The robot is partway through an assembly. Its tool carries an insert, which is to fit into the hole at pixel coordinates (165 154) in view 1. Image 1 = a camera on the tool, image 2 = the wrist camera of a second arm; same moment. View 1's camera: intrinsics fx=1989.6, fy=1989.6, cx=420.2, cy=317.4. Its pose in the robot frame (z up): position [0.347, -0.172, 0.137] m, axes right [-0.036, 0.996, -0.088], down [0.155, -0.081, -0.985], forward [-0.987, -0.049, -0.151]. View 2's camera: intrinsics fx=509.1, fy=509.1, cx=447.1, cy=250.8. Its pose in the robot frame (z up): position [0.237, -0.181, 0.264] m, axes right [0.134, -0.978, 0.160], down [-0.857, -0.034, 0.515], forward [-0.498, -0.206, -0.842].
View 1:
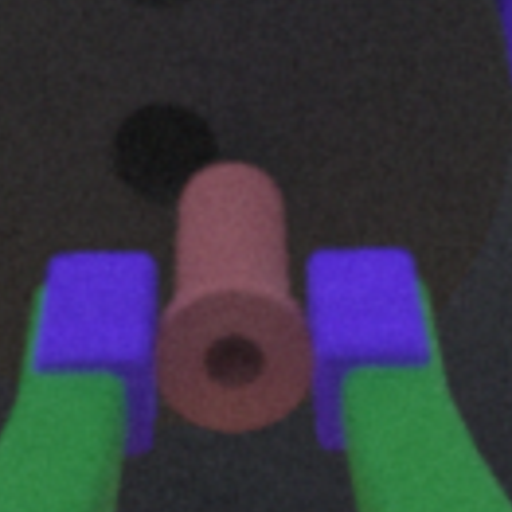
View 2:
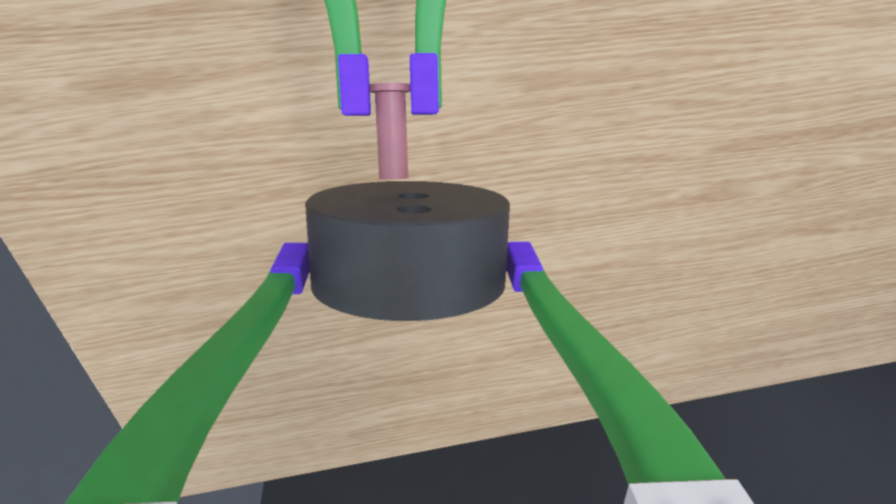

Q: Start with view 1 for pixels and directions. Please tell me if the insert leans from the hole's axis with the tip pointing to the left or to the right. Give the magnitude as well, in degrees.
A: Left, 3°
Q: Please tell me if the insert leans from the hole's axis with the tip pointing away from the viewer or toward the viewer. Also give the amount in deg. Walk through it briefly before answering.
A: If it were straight, the insert would be seen about 19° from end-on
It's seen about 24° from end-on
Its back end leans 24 - 19 = 5° away from the viewer, so its tip points toward the viewer
Final answer: Toward, 5°
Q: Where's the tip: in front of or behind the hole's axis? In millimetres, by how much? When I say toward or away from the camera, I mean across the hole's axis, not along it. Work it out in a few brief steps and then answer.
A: View 1: tip at x=231, y=211, hole at x=165, y=154
View 2: tip at x=393, y=178, hole at x=413, y=195
Let g be the gap along the axis, d the offset away from view 1's camera, and s the offset to the right in view 1
s ≈ 6.3 mm
In view 1 it looks 3.6 mm out along the axis: 0.3 g + 0.95 d - 0.06 s = 3.6
In view 2 it looks 5.1 mm out along the axis: 0.98 g + 0.2 d + 0.03 s = 5.1
Solving: g = 4.4 mm, d = 2.8 mm
Final answer: Behind, 2.8 mm
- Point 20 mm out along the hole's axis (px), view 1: x=150, y=230
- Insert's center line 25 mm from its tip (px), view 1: x=233, y=350
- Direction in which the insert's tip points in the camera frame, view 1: [-0.09, -0.46, 0.88]
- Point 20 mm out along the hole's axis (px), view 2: x=413, y=126
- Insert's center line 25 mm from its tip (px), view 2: x=390, y=91
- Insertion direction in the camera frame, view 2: [-0.02, 0.95, 0.31]
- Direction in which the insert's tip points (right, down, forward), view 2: [0.02, 0.98, 0.21]
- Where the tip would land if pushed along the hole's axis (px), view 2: x=393, y=193
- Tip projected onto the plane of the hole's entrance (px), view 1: x=232, y=194
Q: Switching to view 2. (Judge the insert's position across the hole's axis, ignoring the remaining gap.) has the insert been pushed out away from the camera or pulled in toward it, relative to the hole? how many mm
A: pushed out away from the camera, 3.7 mm
